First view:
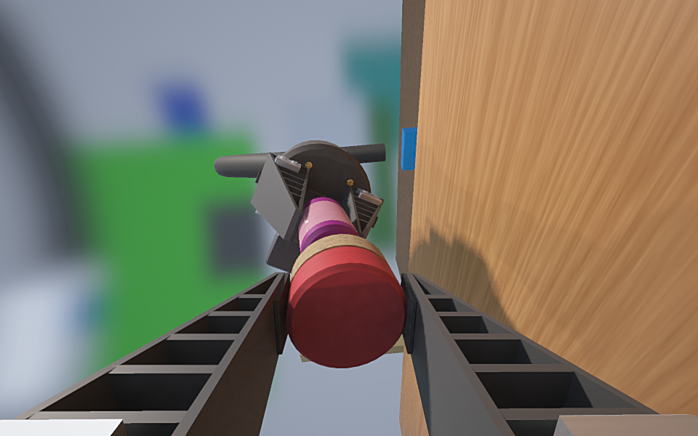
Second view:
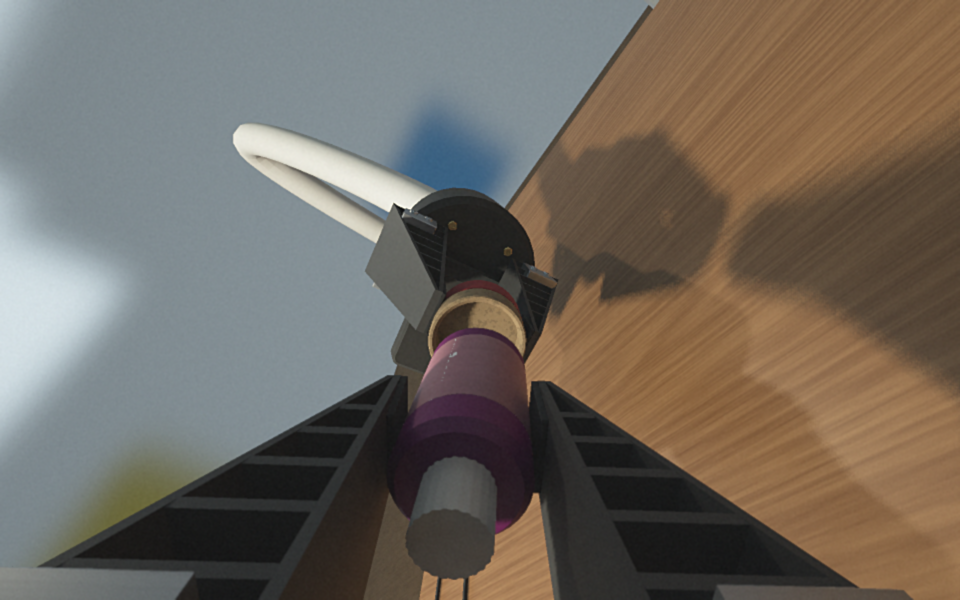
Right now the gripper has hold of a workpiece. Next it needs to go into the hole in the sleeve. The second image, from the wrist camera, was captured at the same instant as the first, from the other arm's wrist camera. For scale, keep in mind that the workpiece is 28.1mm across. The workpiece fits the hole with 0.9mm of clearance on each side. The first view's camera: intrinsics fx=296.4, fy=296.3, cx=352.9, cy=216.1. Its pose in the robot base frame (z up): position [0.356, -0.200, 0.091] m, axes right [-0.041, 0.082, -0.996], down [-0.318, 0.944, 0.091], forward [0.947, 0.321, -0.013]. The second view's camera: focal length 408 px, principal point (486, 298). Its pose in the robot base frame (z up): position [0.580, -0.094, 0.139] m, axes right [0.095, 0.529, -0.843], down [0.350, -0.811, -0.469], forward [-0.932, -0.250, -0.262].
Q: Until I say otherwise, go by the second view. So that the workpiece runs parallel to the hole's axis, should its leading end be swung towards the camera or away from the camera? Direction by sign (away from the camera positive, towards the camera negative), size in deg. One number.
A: 0
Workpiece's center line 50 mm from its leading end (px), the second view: (458, 492)

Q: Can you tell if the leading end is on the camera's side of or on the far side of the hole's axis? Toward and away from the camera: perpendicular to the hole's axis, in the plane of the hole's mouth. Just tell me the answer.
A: Camera's side

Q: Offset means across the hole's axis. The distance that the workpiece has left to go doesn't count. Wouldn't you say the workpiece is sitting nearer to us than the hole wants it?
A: Yes
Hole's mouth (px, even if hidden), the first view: (340, 279)
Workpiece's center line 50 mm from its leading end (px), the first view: (321, 219)
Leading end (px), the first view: (334, 255)
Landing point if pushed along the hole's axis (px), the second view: (478, 338)
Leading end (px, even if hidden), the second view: (478, 369)
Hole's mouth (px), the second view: (477, 343)
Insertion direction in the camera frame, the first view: [0.14, 0.29, -0.95]
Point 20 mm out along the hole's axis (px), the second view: (477, 368)
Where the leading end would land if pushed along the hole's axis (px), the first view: (339, 284)
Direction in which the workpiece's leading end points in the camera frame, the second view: [0.05, -0.28, 0.96]

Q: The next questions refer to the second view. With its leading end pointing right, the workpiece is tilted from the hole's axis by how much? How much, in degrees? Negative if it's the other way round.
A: +4

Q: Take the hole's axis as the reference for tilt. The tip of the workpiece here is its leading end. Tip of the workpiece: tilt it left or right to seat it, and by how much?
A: Left by 4°
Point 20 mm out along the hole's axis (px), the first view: (335, 256)

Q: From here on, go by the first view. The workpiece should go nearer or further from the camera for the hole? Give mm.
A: Nearer, 1.6 mm.

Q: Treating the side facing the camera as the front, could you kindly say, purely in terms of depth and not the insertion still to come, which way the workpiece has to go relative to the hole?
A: Toward the front

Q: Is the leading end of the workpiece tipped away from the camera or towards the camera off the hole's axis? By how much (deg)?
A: Away, 2°

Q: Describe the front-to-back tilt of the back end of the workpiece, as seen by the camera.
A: Leaning toward the camera
